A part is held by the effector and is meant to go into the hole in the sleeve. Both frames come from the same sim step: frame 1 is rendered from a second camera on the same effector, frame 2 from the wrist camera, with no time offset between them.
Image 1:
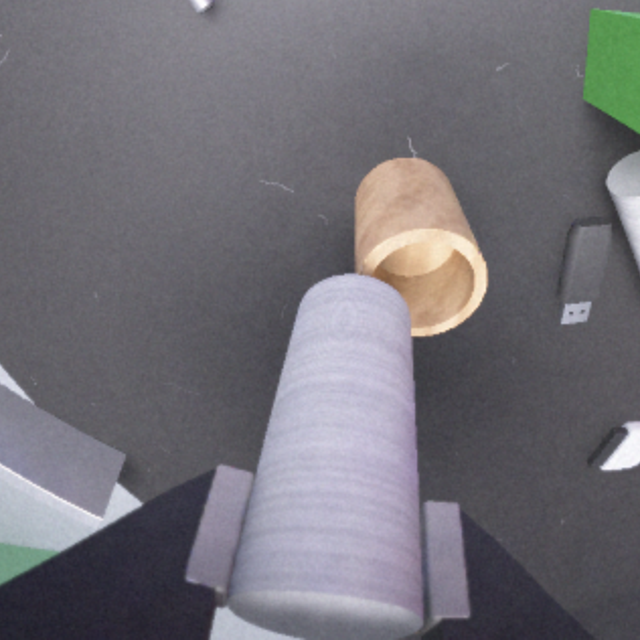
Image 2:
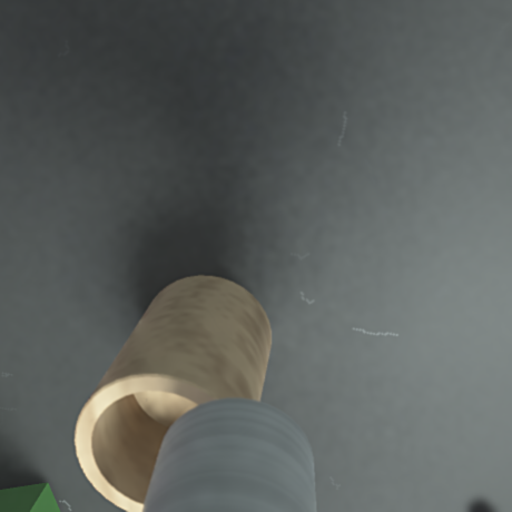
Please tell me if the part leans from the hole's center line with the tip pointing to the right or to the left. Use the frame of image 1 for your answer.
Right

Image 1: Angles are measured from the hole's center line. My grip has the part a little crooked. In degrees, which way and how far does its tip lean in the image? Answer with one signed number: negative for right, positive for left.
-4°

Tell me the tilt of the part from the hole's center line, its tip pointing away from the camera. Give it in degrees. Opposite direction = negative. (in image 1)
1

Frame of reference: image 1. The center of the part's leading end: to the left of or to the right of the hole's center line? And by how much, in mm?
Left, 18 mm

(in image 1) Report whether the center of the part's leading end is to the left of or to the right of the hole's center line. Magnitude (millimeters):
Left, 18 mm

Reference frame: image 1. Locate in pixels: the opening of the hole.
(422,287)

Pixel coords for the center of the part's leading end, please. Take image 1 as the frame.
(354,320)

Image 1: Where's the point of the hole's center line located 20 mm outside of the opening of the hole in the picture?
(433,339)

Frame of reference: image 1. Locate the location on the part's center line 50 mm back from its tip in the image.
(335,503)

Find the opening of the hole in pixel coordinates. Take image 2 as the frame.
(160,452)

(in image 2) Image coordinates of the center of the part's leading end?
(236,464)

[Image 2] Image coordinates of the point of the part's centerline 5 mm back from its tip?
(234,484)

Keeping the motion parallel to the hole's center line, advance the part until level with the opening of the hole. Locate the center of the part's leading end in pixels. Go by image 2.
(244,429)

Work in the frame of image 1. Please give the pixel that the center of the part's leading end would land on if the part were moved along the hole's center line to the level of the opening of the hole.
(354,296)
